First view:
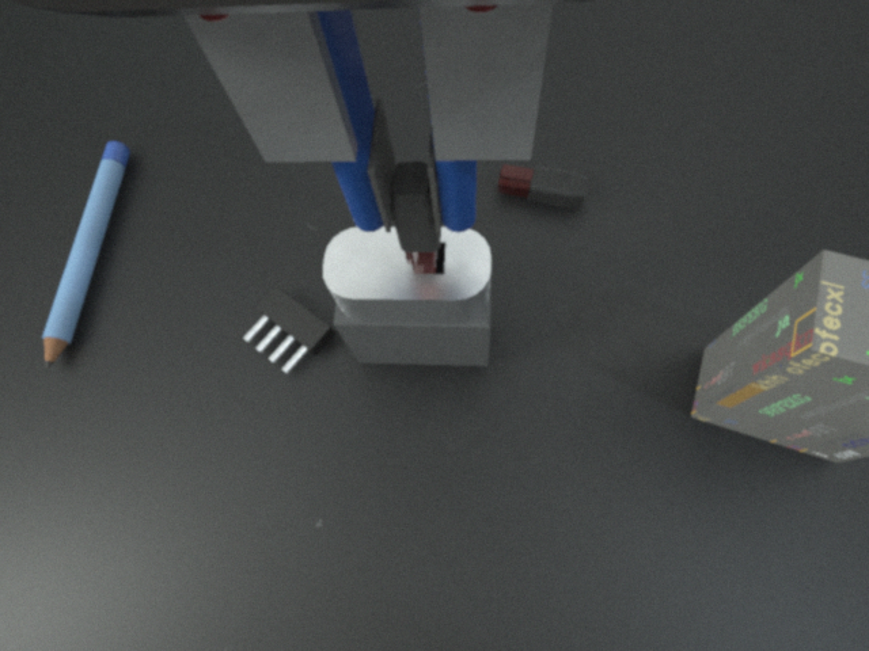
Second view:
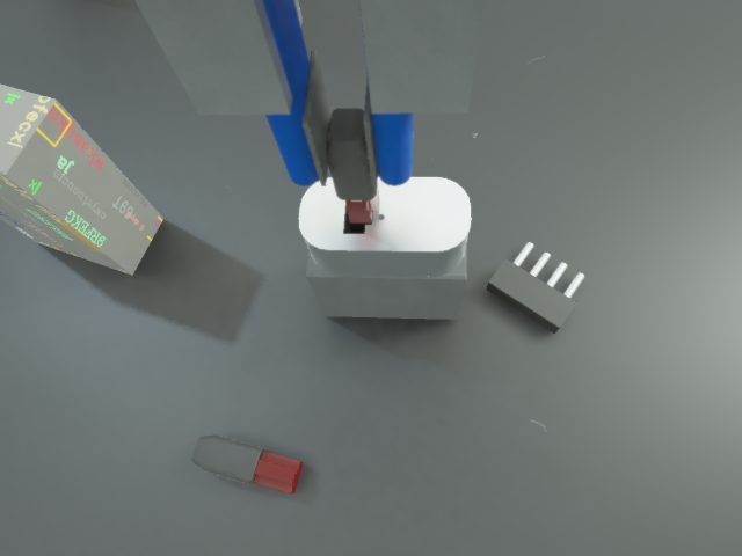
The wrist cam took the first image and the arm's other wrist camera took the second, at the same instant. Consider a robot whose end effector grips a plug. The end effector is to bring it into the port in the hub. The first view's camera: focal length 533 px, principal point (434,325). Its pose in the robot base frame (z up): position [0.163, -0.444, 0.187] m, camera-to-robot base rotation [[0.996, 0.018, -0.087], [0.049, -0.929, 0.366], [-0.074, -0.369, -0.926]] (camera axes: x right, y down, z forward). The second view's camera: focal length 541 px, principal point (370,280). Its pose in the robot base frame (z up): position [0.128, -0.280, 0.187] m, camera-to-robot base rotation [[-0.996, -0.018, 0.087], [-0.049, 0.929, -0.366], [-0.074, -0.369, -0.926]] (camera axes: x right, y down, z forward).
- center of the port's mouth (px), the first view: (434,257)
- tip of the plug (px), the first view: (425,257)
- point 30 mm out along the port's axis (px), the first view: (426,203)
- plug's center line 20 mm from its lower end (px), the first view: (419,223)
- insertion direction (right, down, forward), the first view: [0.07, 0.37, 0.93]
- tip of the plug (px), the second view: (362,206)
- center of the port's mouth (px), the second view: (355,217)
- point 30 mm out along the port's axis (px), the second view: (343,163)
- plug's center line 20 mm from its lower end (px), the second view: (355,171)
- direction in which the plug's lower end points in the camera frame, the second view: [0.07, 0.37, 0.93]
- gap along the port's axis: 3.4 mm
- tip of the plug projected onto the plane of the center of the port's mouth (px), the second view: (362,212)
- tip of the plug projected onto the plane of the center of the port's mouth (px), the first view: (426,263)
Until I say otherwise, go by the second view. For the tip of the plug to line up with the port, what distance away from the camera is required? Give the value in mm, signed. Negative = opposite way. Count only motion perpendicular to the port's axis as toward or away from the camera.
-1.3
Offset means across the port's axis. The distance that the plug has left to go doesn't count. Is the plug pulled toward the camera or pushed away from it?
pushed
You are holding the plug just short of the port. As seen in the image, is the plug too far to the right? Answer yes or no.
Yes
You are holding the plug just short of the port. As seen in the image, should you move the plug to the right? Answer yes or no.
No
